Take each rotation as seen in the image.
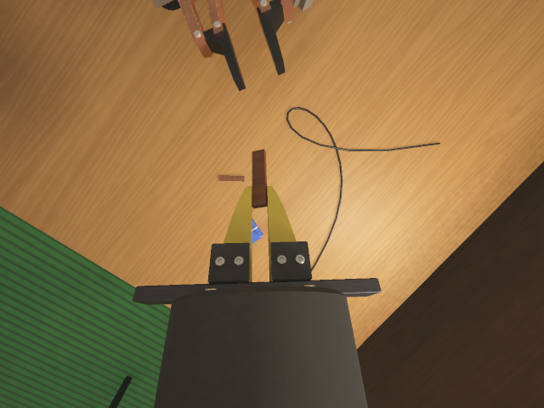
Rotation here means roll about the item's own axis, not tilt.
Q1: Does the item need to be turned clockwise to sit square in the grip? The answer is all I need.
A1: Yes
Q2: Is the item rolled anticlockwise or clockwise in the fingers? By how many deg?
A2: 16.2 degrees anticlockwise
